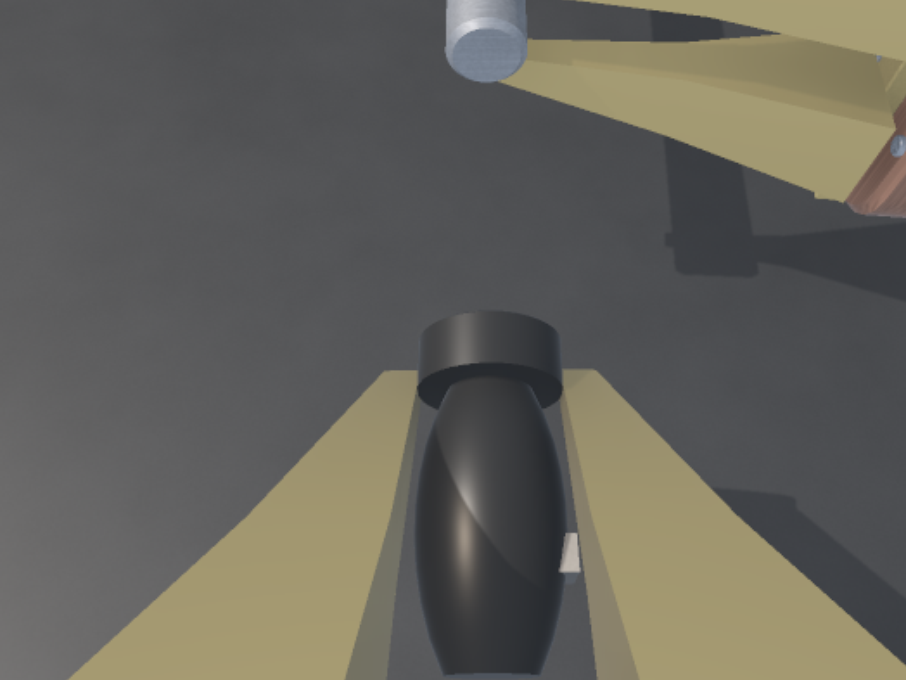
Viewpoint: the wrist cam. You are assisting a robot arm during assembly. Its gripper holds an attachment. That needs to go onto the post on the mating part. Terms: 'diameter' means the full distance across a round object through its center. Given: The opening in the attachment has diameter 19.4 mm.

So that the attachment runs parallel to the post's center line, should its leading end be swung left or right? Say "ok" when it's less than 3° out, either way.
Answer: ok
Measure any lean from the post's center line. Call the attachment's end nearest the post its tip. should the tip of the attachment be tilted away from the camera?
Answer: yes
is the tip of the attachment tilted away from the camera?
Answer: no
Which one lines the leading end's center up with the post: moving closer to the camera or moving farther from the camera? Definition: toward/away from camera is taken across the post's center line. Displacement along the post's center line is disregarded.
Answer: closer
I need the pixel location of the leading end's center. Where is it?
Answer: (489, 342)
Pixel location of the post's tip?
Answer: (486, 56)
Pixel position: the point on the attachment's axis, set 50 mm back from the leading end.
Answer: (491, 633)
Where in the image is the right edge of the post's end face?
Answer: (520, 55)
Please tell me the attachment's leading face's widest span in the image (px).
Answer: 142 px
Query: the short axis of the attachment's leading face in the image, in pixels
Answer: 61 px
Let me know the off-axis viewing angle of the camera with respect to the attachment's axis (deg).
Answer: 64.4°
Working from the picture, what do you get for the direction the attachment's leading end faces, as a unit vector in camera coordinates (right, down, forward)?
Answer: [0.00, -0.90, 0.44]
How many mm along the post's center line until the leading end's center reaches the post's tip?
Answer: 68 mm
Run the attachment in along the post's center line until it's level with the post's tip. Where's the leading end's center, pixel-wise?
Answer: (486, 76)
